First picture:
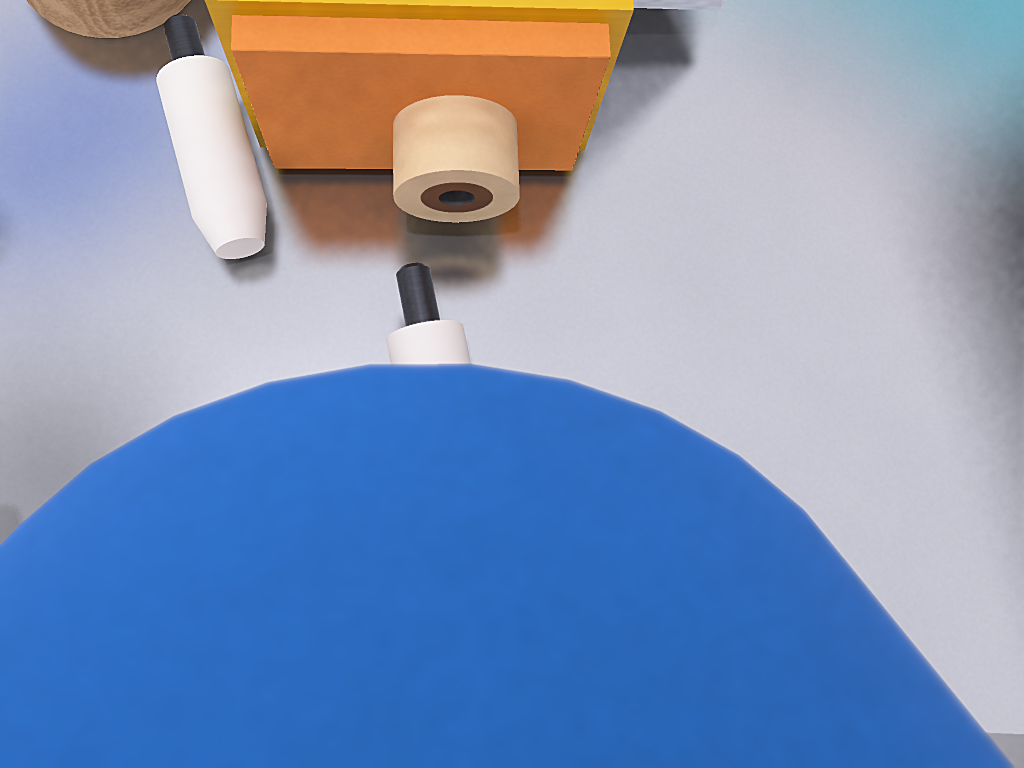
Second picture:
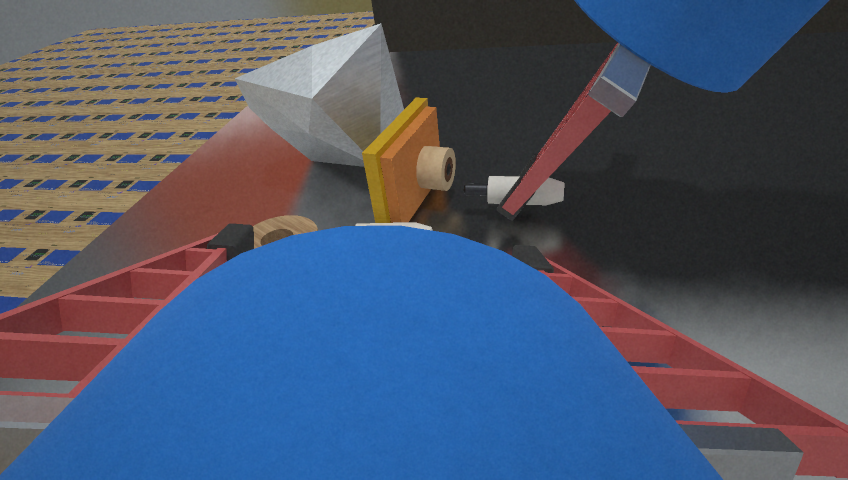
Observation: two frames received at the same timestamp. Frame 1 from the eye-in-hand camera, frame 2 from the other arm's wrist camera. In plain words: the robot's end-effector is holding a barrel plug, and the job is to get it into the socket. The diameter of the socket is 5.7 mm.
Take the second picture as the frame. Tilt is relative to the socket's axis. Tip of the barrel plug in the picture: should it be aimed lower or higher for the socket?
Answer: higher
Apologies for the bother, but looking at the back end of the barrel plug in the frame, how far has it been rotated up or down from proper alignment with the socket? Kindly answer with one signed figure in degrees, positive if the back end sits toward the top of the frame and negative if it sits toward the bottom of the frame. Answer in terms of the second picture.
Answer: +5°
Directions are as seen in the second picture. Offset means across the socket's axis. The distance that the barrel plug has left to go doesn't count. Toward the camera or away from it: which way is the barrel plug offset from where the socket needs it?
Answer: Toward
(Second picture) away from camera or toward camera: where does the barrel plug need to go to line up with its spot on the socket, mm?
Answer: away from camera, 3.4 mm
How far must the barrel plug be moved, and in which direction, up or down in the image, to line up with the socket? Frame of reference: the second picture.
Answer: 8.1 mm up
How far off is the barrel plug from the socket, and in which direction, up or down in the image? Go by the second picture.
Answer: 8.1 mm down
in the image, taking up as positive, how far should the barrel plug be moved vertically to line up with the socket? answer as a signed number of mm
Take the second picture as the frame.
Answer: +8.1 mm
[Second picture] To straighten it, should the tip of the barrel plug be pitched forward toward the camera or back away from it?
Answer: The tip should be pitched back away from the camera.
